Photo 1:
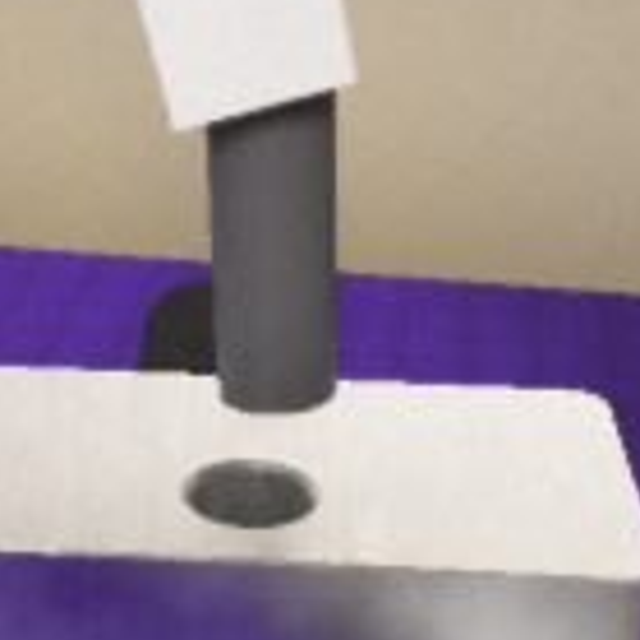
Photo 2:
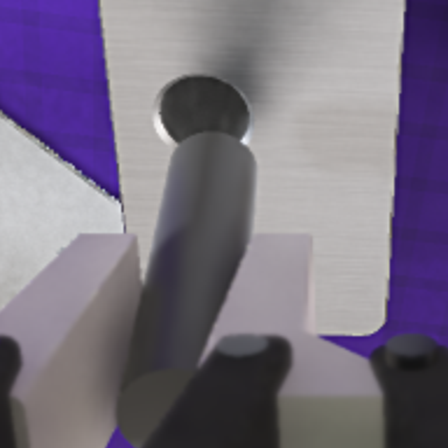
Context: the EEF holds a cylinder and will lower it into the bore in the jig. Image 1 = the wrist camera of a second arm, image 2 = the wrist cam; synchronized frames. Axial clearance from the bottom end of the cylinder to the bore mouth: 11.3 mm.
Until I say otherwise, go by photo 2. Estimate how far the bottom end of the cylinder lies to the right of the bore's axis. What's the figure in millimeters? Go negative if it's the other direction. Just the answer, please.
3
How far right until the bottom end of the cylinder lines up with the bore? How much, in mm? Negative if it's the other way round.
-3
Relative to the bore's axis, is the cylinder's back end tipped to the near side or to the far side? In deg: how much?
near side, 5°
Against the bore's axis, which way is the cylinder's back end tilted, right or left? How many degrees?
right, 2°
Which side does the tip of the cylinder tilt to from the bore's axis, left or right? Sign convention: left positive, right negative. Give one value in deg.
2
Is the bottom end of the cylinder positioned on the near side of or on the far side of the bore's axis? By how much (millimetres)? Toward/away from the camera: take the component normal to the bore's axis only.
far side, 2 mm
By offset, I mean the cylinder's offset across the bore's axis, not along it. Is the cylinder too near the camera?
No
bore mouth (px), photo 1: (251, 492)
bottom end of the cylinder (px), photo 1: (277, 391)
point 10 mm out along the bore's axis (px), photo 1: (255, 412)
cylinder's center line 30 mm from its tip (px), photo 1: (269, 114)
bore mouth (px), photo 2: (203, 118)
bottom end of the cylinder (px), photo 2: (213, 171)
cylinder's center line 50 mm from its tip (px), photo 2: (182, 383)
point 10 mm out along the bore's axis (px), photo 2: (195, 152)
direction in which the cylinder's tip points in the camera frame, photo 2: [-0.09, -0.54, 0.84]
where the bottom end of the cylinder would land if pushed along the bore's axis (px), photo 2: (222, 132)
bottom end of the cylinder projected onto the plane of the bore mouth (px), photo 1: (272, 481)
